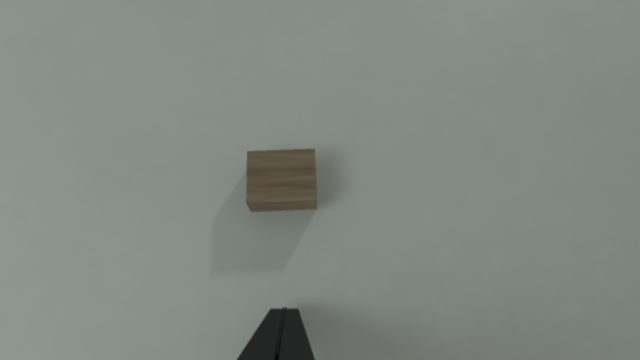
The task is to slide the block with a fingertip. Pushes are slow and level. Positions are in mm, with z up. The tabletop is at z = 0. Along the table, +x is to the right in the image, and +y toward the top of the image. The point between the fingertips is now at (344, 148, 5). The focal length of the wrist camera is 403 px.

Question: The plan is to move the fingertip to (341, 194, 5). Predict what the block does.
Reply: It slides along with almost no turn.

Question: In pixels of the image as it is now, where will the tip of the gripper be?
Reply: (282, 200)

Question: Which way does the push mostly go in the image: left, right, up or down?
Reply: up

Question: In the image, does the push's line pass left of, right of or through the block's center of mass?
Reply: Through it
